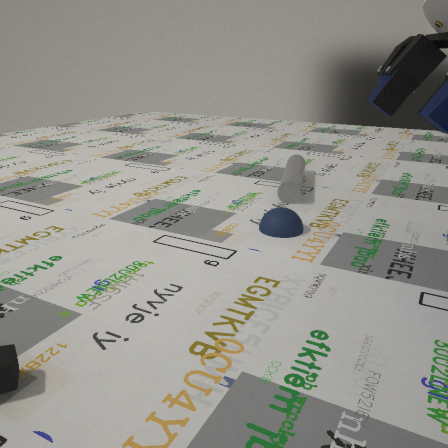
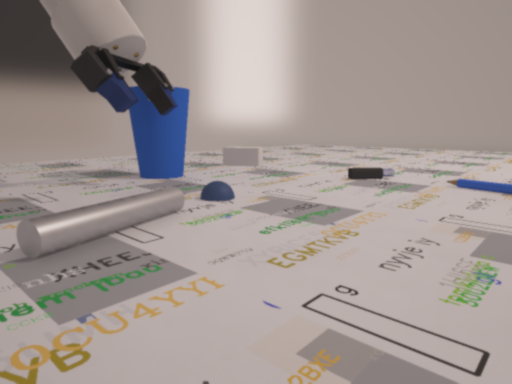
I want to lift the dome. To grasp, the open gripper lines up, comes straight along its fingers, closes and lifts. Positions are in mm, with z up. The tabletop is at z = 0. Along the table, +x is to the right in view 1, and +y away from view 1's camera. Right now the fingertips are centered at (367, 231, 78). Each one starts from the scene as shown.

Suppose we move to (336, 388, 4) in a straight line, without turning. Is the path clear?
No

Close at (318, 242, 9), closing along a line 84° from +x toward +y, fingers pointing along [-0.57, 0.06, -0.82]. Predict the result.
The fingers miss it, and close on air.
